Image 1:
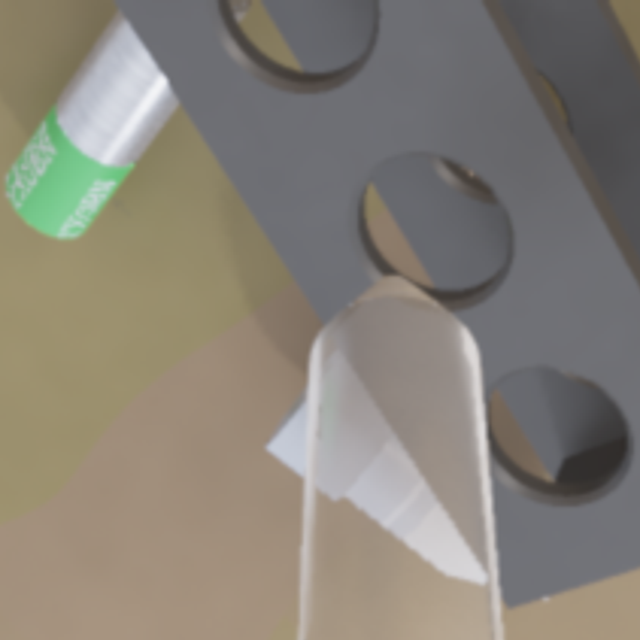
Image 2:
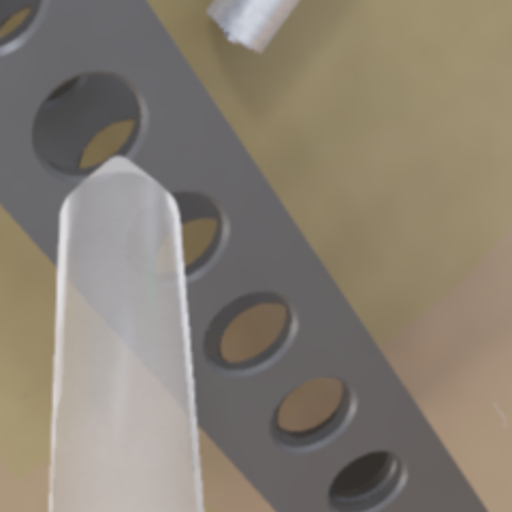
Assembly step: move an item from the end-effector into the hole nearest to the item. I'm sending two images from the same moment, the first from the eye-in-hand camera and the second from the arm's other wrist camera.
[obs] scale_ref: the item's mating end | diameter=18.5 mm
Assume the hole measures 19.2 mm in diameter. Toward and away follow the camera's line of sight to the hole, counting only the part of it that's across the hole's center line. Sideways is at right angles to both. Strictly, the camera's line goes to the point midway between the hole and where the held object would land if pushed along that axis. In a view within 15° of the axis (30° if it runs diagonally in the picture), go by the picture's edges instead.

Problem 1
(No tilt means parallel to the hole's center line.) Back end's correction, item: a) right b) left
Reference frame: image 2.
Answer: a
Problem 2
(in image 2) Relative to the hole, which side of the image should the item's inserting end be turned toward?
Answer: Left
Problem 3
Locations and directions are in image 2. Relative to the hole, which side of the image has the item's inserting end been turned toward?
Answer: Right
